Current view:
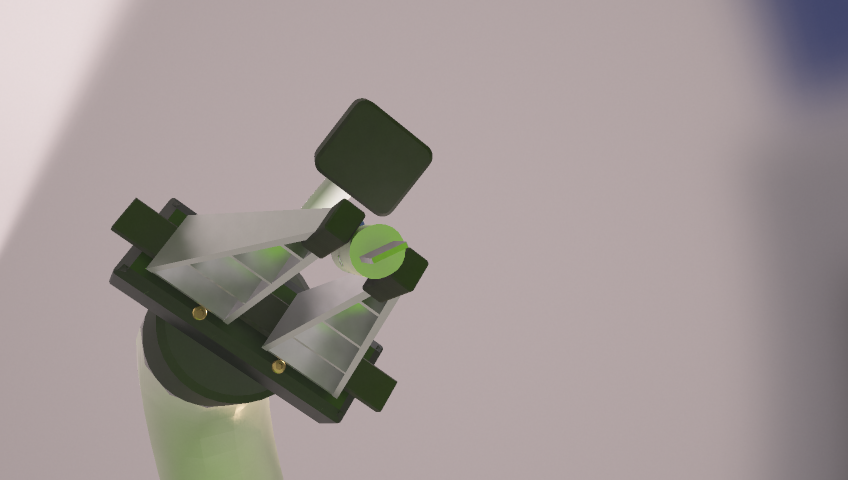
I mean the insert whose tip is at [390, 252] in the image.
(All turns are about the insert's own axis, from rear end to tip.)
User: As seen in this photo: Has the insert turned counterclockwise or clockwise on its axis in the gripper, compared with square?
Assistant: clockwise
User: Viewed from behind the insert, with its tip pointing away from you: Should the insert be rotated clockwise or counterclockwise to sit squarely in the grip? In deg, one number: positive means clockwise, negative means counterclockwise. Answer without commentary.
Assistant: 29
